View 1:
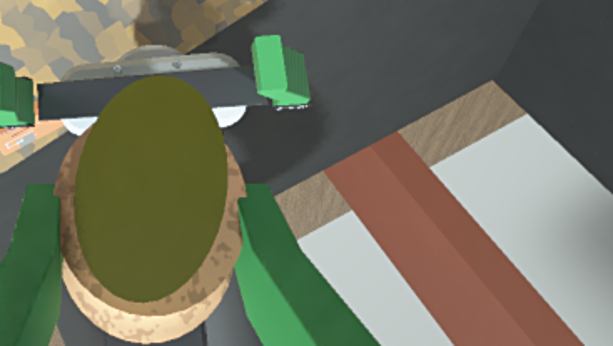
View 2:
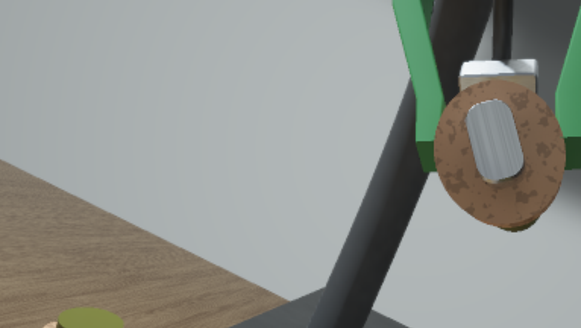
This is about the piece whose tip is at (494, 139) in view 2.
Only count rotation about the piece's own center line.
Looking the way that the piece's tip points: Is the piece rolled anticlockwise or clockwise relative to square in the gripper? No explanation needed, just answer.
clockwise
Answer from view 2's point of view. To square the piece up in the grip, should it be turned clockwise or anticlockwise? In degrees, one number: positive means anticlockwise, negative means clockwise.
-13
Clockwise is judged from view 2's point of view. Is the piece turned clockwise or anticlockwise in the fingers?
anticlockwise
